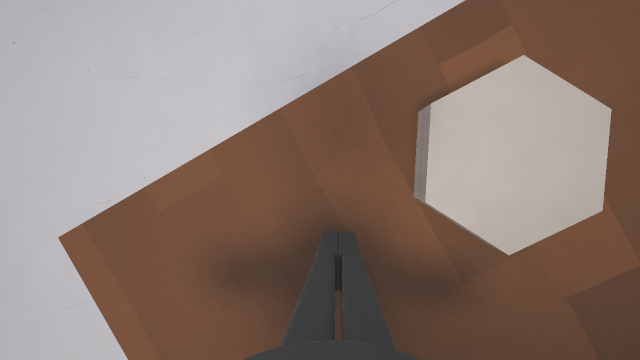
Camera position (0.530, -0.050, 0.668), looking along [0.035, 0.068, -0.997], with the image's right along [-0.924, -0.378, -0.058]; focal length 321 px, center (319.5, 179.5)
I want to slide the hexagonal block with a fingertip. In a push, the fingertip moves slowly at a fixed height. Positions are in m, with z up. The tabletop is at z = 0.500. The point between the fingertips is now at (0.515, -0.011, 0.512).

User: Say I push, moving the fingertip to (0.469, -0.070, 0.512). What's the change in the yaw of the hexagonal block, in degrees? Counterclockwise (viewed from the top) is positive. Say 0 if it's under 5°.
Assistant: 0
